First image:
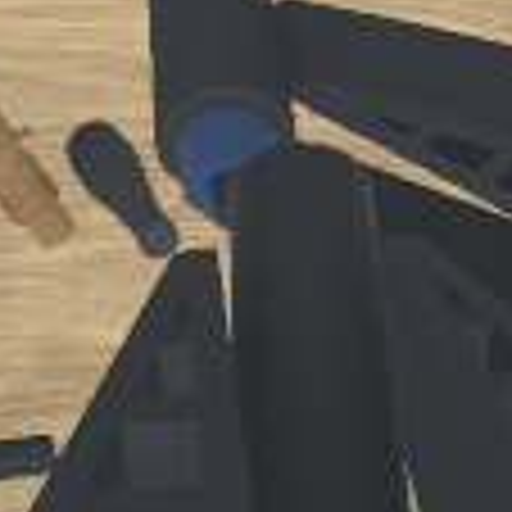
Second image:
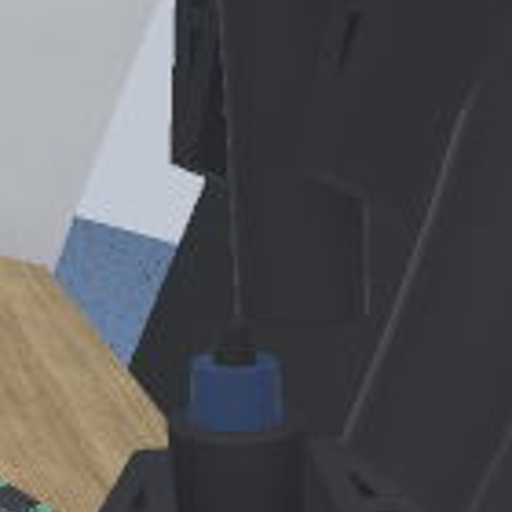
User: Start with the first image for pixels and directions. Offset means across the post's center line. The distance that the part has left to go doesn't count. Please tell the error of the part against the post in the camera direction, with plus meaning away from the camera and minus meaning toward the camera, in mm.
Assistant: -4 mm
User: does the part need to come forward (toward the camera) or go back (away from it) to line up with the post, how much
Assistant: back, 4 mm
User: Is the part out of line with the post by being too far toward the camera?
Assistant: Yes
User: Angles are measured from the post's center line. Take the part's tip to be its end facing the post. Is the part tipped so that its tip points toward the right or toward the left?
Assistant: Its tip points toward the right.
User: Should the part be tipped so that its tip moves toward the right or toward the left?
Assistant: Its tip should move toward the left.
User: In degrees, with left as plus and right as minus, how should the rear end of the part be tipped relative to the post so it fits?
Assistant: -4°
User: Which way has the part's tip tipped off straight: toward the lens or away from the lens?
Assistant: Away from the lens, by 2°.
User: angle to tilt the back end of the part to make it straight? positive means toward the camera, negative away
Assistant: -2°
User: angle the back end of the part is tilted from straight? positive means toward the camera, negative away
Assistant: +2°
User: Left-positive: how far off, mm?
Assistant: -8 mm
